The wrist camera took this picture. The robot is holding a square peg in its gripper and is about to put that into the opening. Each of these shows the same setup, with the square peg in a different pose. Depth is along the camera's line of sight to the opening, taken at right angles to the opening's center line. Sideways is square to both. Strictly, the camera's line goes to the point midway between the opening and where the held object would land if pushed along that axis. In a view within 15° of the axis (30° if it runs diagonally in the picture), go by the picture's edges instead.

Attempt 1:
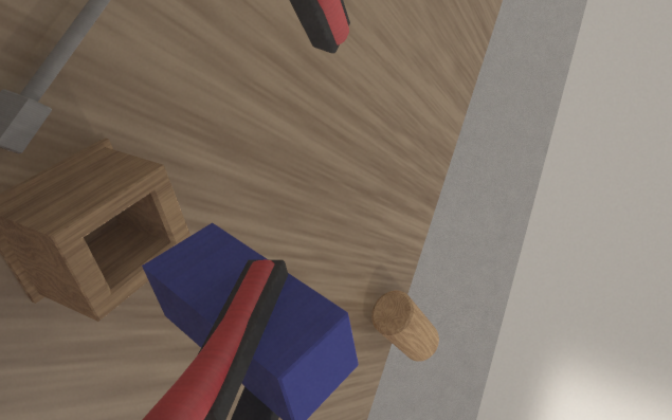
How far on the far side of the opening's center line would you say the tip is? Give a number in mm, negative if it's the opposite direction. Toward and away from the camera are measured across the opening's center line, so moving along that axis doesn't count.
-2
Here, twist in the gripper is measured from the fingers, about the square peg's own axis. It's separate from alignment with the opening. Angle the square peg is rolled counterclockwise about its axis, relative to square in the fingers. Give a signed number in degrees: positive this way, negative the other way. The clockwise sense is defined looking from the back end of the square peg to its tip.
0
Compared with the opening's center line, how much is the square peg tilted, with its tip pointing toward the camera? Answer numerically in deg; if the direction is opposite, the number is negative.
-6
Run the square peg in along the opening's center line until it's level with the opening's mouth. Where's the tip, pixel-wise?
(125, 243)

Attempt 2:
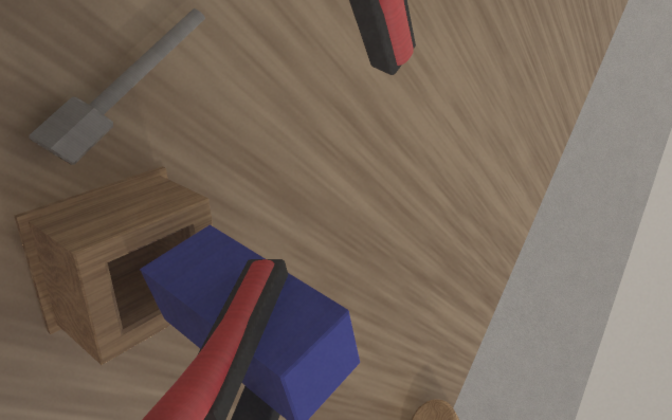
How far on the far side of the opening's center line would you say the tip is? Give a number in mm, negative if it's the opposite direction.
3
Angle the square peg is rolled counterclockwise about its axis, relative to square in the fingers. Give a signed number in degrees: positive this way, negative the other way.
0
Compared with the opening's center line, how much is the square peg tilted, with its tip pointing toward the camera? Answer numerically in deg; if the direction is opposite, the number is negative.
3
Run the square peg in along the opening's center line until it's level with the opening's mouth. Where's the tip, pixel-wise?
(180, 266)

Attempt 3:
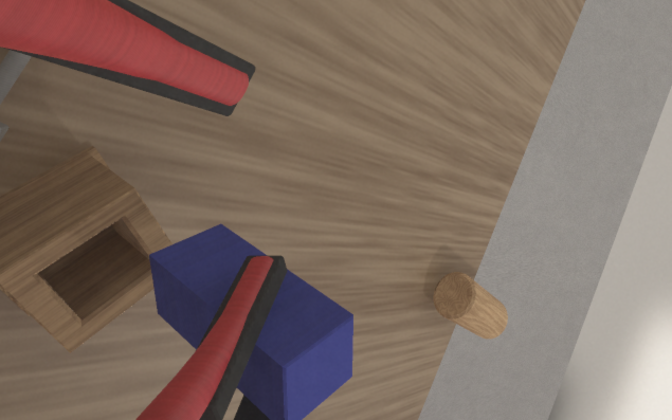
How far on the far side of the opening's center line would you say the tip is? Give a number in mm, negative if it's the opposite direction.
7
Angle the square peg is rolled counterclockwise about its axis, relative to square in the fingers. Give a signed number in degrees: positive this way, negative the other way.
-11
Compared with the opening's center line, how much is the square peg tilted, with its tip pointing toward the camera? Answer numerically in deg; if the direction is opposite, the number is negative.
0
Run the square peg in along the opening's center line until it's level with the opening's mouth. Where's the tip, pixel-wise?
(162, 245)

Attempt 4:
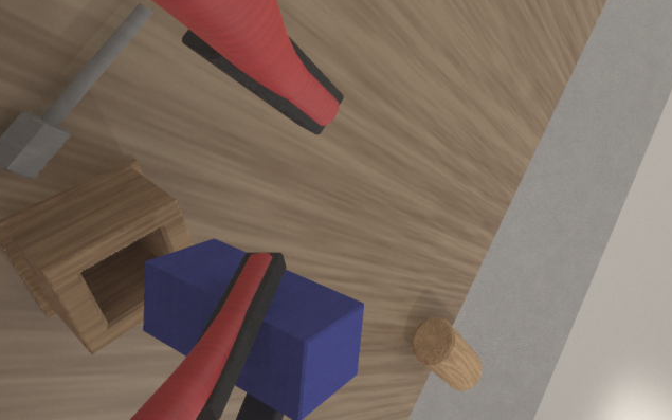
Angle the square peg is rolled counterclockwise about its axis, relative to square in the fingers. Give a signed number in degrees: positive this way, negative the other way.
-22
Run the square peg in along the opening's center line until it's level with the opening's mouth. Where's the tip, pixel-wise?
(149, 255)

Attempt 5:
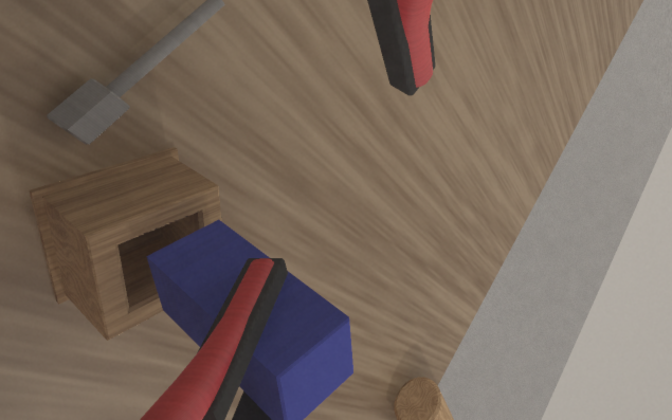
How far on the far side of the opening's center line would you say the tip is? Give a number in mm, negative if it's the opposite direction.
2
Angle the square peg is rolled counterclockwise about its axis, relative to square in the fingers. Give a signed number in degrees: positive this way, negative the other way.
-5
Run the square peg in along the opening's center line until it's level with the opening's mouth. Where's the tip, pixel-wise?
(179, 254)

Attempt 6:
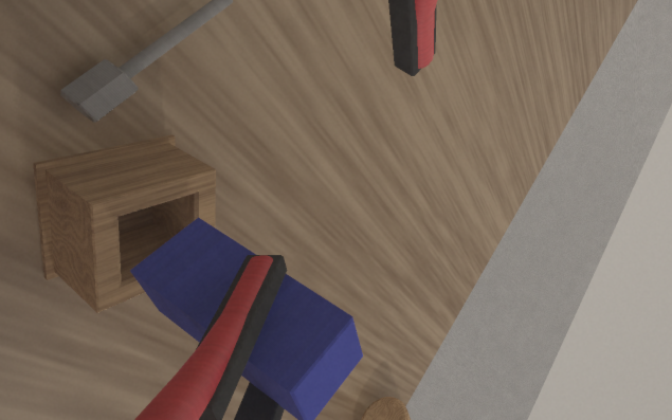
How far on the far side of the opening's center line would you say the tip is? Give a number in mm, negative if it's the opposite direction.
-2
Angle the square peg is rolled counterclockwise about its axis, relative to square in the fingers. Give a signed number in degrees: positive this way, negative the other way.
8
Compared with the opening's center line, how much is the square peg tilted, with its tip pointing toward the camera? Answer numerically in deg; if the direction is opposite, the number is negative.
7
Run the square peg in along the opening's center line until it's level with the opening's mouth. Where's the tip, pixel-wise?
(148, 241)

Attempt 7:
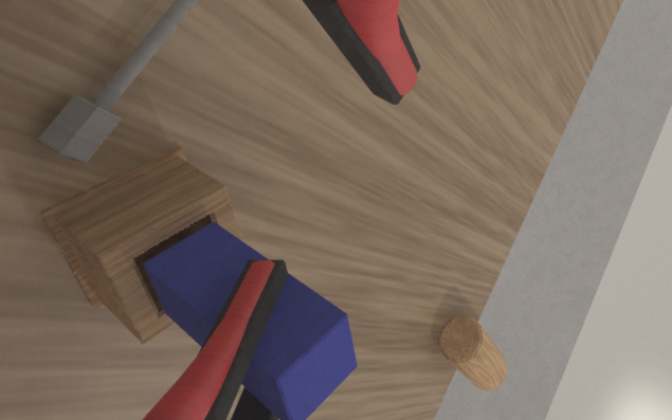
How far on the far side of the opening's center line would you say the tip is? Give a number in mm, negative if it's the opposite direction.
0
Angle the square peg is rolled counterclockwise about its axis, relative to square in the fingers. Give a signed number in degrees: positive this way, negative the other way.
0
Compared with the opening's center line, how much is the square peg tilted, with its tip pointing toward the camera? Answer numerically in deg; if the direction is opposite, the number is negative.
0
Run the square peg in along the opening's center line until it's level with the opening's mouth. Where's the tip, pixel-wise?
(186, 263)

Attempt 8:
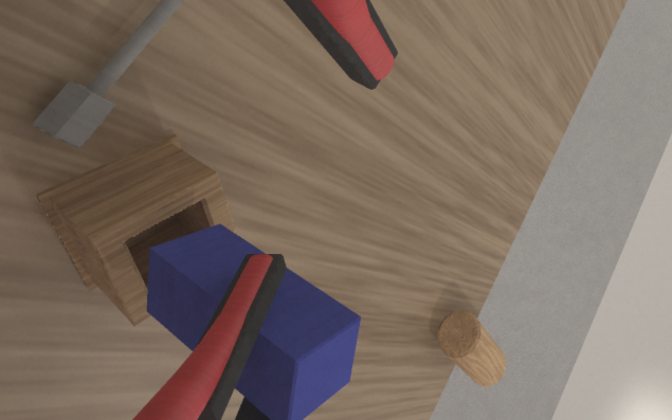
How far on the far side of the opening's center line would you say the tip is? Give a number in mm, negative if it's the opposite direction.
-1
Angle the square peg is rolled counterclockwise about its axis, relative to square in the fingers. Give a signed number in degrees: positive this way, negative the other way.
-18
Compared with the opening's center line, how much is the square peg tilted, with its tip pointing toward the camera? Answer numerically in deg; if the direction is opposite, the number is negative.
4
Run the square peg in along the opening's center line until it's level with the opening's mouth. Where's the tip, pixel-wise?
(170, 252)
